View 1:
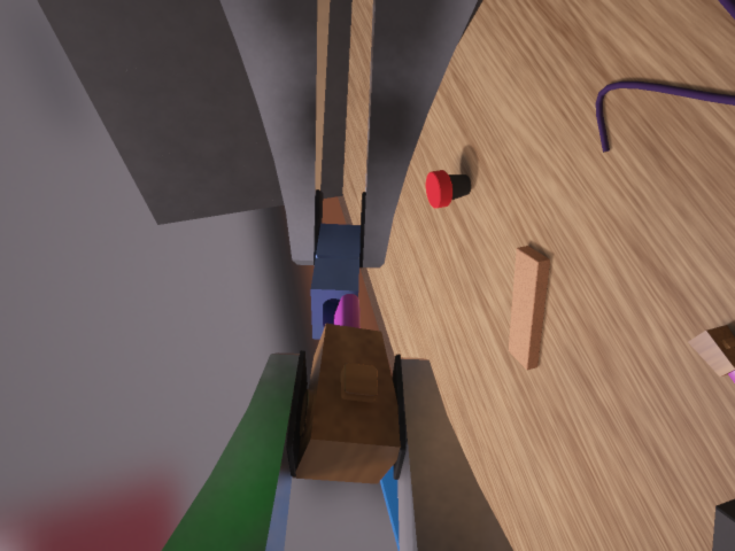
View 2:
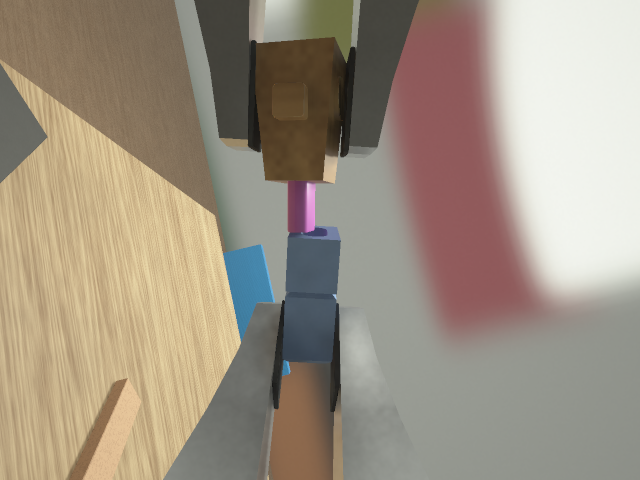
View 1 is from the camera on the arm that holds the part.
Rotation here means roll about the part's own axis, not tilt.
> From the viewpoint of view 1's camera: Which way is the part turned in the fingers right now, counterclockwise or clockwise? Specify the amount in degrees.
clockwise, 13 degrees
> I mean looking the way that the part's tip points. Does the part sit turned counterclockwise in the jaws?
no
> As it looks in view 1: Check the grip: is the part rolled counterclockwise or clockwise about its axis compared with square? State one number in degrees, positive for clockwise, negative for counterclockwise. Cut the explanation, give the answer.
13
